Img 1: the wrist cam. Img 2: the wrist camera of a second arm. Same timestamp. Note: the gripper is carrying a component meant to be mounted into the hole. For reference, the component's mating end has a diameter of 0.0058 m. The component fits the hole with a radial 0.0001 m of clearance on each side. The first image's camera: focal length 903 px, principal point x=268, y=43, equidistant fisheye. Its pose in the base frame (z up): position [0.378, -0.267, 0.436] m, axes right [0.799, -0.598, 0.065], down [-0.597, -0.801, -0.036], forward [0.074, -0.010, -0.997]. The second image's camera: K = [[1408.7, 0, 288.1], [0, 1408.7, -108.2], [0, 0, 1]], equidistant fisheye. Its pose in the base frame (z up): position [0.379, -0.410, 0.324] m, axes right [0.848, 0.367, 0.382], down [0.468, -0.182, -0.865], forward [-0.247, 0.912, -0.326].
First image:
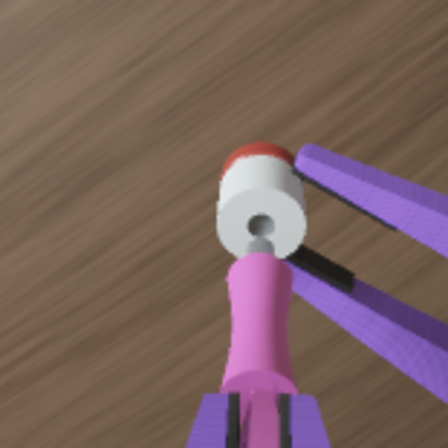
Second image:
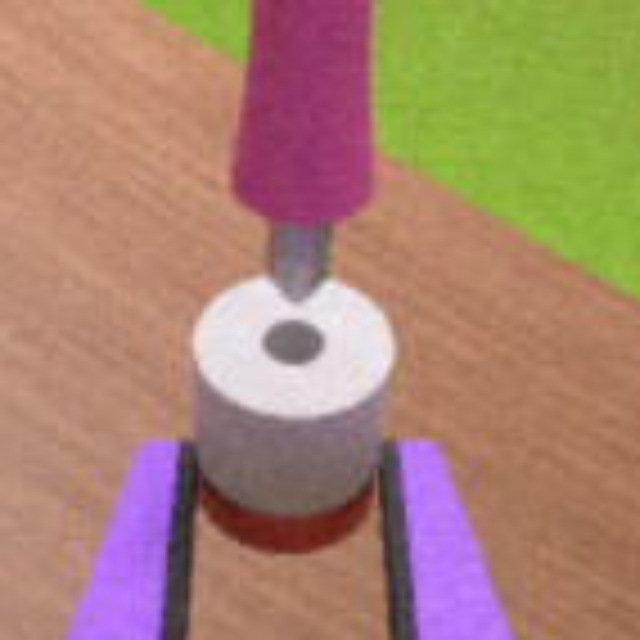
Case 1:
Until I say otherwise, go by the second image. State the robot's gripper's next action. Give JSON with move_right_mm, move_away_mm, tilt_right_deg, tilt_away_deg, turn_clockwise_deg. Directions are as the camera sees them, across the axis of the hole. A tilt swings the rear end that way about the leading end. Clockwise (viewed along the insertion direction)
{"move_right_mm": 0.0, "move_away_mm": 0.0, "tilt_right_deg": 0, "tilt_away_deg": 0, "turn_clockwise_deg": 0}
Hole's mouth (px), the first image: x=261, y=226
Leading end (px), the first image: x=261, y=241
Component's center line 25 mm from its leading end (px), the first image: x=260, y=312
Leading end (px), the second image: x=296, y=295
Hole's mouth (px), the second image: x=293, y=342
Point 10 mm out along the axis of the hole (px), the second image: x=298, y=267
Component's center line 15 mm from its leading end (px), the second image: x=303, y=171
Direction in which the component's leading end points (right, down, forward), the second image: [-0.04, 0.88, 0.47]
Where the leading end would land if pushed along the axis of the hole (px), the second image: x=294, y=342
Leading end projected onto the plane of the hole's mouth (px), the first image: x=261, y=226
